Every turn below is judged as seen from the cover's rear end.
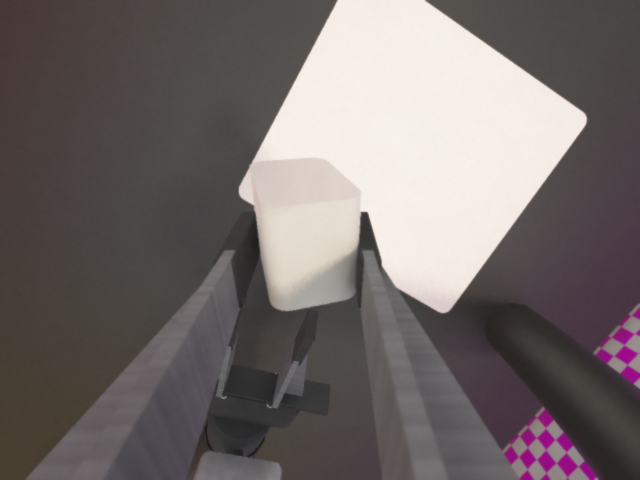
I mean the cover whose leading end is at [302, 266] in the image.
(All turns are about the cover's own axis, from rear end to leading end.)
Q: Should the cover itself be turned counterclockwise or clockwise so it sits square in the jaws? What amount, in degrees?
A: Clockwise, 16 degrees
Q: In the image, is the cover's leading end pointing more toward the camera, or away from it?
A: Away
